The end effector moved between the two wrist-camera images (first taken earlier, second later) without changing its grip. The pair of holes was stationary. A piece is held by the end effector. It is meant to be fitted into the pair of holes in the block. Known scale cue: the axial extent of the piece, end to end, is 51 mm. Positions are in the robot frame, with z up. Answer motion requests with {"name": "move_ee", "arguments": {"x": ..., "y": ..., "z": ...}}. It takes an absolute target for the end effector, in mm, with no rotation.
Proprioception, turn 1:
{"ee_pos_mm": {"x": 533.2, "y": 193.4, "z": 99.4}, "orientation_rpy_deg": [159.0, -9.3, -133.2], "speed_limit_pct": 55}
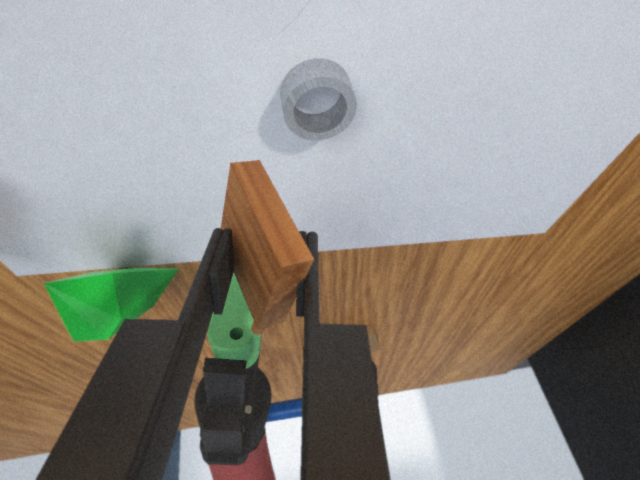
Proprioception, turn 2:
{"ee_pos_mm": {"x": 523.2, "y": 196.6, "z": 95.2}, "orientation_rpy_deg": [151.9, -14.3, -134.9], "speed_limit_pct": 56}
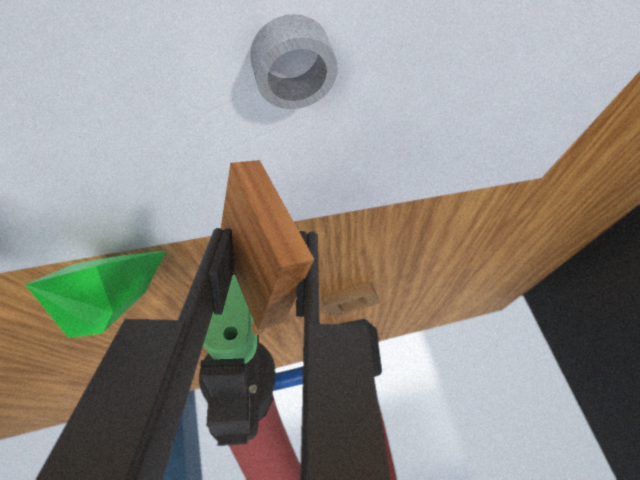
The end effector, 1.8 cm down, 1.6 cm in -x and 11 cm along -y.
{"name": "move_ee", "arguments": {"x": 507.2, "y": 86.6, "z": 77.2}}
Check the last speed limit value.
56%
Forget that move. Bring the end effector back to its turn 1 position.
{"name": "move_ee", "arguments": {"x": 533.2, "y": 193.4, "z": 99.4}}
